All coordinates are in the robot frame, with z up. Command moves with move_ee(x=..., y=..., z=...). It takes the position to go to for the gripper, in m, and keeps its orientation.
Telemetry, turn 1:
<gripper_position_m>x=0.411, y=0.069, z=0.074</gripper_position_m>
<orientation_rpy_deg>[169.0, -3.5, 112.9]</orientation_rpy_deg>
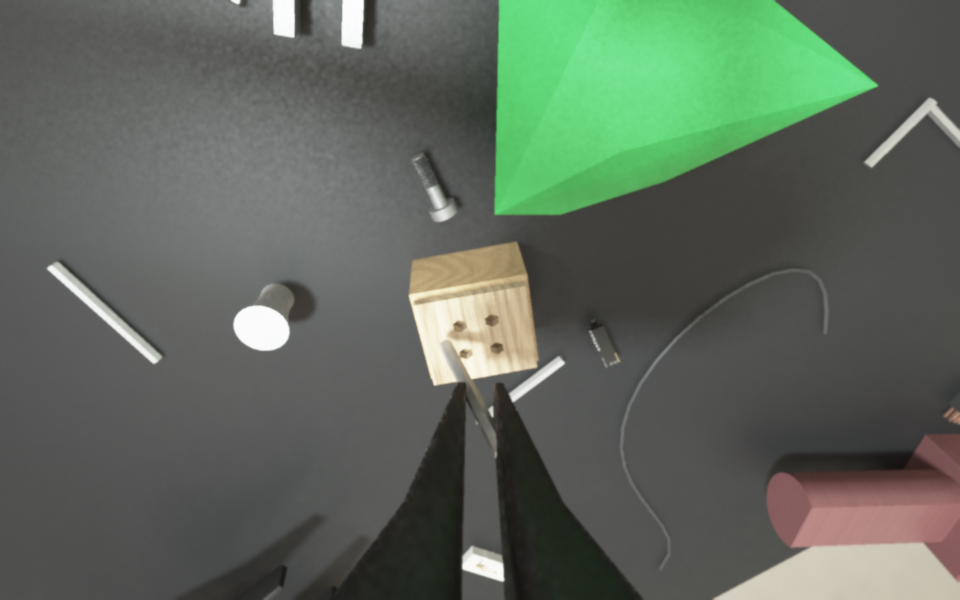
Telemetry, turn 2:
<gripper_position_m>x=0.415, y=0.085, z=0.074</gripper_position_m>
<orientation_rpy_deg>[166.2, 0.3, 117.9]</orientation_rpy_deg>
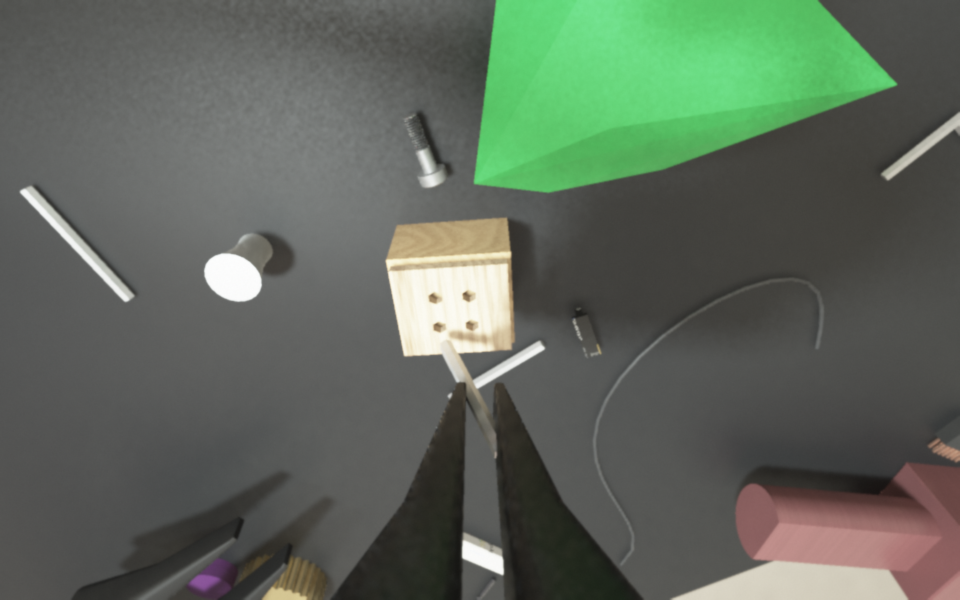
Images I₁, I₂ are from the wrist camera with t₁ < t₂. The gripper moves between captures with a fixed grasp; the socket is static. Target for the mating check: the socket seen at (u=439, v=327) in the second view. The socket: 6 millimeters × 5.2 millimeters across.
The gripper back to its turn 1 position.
move_ee(x=0.411, y=0.069, z=0.074)
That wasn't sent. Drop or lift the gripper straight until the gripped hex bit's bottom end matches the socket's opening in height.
move_ee(x=0.415, y=0.085, z=0.066)
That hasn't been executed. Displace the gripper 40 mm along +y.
move_ee(x=0.415, y=0.125, z=0.074)
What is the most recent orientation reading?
[166.2, 0.3, 117.9]
